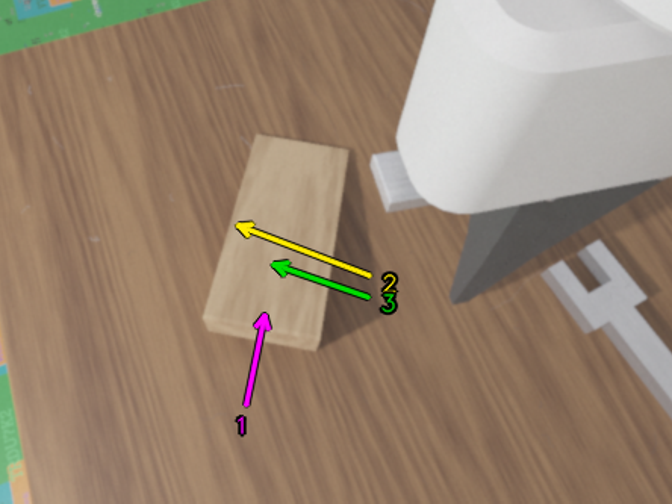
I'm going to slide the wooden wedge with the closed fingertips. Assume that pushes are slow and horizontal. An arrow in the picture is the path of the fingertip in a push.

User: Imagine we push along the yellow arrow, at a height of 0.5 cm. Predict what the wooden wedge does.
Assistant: It slides, and turns counterclockwise by about 45° (seen from above).

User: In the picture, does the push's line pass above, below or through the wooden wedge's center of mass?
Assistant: Above it

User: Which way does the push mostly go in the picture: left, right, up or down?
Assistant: left
